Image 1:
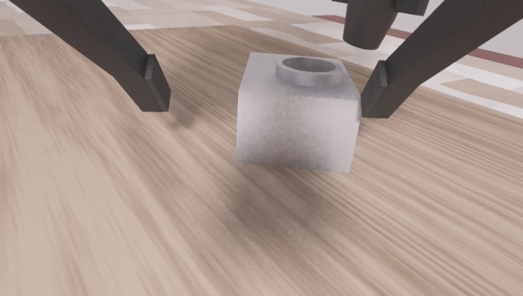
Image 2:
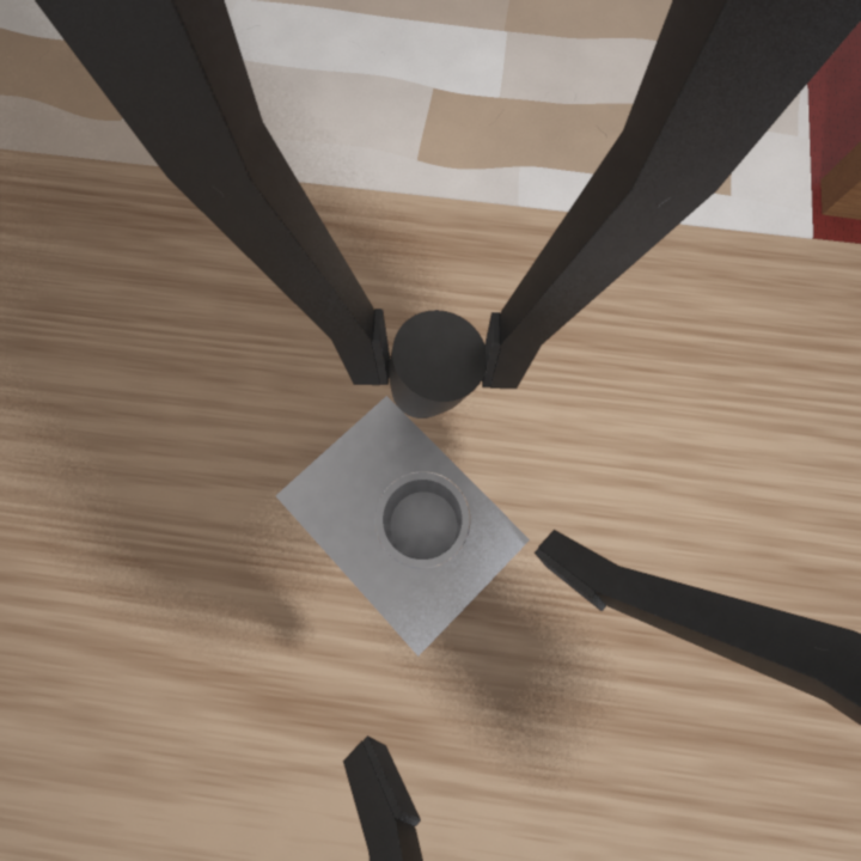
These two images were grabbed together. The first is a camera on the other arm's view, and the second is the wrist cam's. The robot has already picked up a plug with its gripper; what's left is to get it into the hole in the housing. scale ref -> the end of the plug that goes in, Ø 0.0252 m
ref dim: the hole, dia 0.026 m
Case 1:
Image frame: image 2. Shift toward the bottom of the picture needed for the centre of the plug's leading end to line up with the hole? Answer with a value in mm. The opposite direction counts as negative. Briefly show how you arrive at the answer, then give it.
Leading end at [420, 390], hole at [422, 518]
Gap along the axis ≈ 6.3 mm
Pushed straight in, it lands at [420, 396]
Its miss has a component of 122.6 px toward the top of the picture
Scale that way ≈ 2.92 px/mm
Offset = 122.6 / 2.92 = 42.0 mm
Final answer: +42.0
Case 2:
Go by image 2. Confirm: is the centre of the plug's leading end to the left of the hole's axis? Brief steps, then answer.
Leading end at [420, 390], hole at [422, 518]
Gap along the axis ≈ 6.3 mm
Pushed straight in, it lands at [420, 396]
Its miss has a component of 2.1 px to the left
Scale that way ≈ 2.97 px/mm
Offset = 2.1 / 2.97 = 0.7 mm
Final answer: yes
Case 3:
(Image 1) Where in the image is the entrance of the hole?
[309, 64]
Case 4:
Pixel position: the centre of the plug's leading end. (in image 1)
[360, 42]
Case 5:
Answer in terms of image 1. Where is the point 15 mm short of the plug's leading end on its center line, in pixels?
[370, 14]
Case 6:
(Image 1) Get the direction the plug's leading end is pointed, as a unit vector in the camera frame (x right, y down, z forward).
[-0.18, 0.79, 0.58]
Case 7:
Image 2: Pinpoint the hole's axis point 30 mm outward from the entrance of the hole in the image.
[420, 510]
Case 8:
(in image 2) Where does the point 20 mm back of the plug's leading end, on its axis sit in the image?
[432, 369]
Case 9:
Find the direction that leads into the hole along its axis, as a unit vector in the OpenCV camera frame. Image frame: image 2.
[0.00, 0.25, 0.97]
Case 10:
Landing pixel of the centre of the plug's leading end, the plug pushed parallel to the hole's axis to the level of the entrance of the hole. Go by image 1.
[358, 54]
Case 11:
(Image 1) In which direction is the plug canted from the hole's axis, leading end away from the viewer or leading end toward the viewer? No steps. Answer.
away
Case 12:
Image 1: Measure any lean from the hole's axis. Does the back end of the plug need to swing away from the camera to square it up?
Yes
